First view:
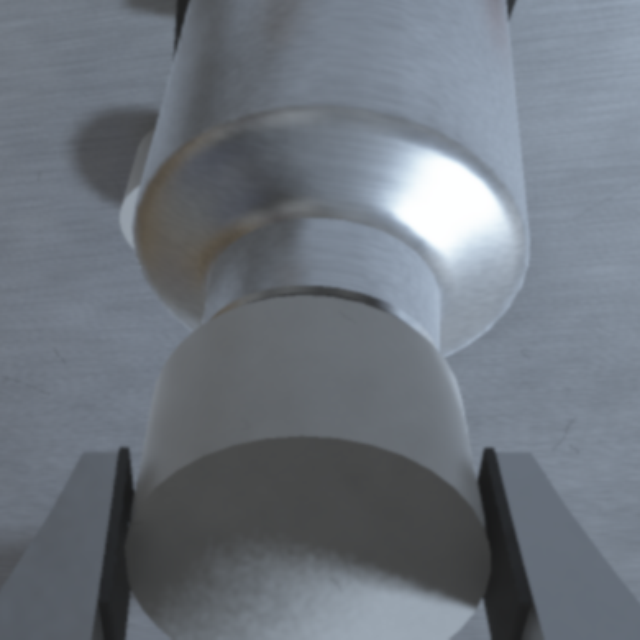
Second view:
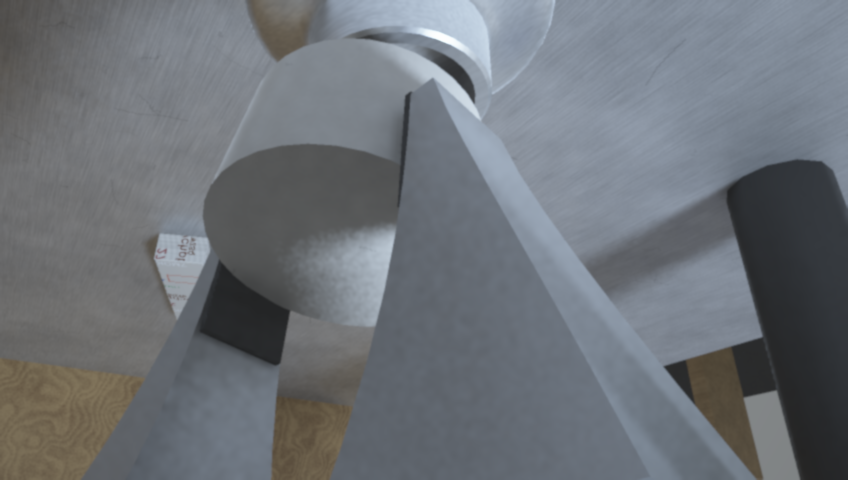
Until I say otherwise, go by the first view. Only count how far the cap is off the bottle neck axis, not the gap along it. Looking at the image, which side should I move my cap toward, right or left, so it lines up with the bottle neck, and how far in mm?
Right, 0.7 mm

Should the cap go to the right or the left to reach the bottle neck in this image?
The right

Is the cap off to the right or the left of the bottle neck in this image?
The left

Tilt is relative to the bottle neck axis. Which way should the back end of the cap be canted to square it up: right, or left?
It should be canted left.

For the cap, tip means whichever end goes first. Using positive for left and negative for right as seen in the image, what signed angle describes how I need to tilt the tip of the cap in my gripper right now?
-4°

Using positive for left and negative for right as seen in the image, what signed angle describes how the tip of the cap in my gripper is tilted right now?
4°

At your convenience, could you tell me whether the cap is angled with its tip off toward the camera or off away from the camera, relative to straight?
Away

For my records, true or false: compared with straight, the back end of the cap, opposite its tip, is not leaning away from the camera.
True

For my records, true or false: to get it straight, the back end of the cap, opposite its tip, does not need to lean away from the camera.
False

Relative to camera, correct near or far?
Far

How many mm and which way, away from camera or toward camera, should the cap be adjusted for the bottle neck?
5.2 mm away from the camera.
